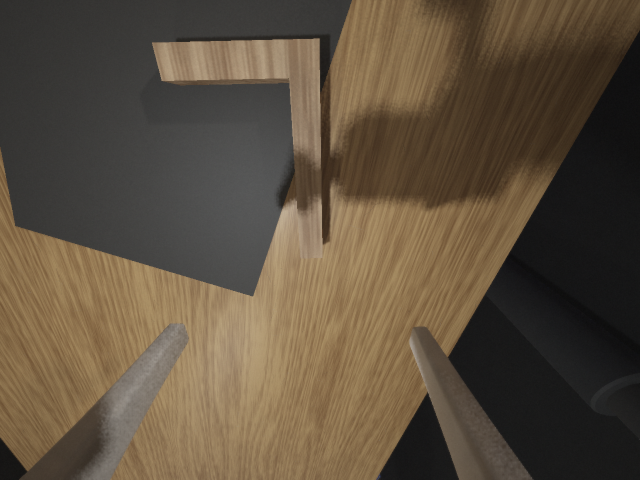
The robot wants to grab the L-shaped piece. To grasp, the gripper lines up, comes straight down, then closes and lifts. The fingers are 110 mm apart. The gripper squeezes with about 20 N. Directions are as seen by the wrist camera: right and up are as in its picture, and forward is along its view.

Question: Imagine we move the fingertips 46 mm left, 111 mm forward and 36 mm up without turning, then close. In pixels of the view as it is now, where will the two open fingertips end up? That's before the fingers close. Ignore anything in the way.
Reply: (202, 249) and (318, 251)

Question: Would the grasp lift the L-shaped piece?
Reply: No
